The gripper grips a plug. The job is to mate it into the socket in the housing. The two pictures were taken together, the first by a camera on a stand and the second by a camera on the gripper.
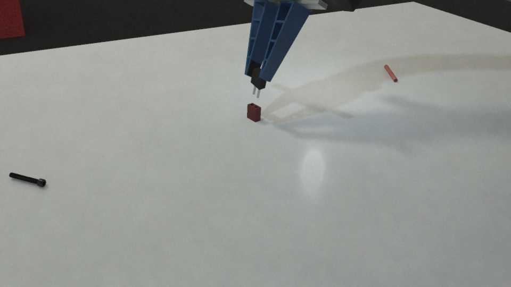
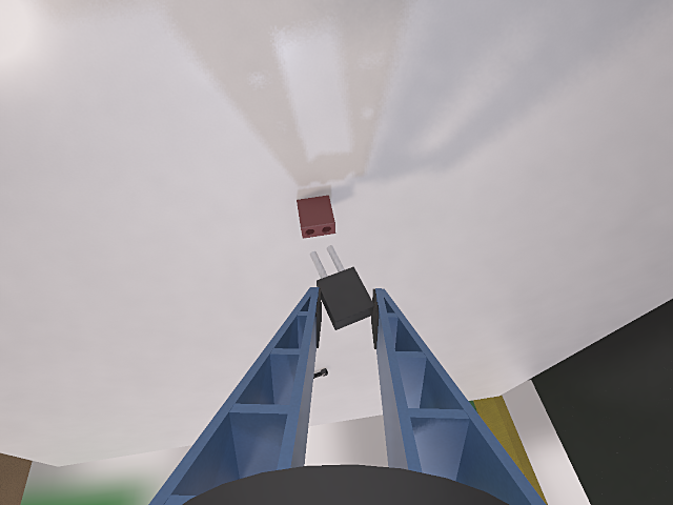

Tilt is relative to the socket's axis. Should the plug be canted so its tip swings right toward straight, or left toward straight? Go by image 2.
Right
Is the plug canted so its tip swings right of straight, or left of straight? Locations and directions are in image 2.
Left
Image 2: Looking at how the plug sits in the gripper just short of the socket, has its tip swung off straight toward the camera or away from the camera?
Its tip has swung 3.9° toward the camera.
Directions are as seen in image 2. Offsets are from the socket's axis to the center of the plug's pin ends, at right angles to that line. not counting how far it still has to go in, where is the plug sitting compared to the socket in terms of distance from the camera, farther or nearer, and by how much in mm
nearer, 2 mm
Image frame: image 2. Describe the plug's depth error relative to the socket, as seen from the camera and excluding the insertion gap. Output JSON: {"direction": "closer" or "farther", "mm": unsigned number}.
{"direction": "closer", "mm": 2}
